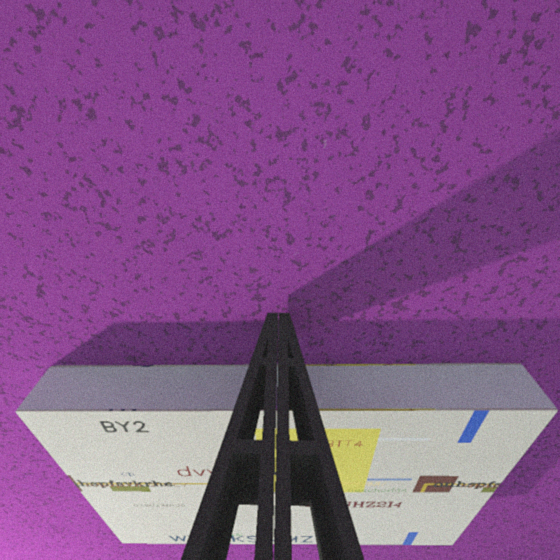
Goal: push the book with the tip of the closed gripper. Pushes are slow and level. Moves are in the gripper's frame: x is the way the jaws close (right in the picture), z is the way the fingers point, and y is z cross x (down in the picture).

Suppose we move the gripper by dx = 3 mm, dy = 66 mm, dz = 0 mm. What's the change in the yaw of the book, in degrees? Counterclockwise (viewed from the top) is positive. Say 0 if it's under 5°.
0

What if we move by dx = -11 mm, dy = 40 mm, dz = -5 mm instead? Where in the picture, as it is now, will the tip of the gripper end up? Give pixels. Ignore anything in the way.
[250, 406]

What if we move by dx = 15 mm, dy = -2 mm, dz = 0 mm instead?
[319, 326]
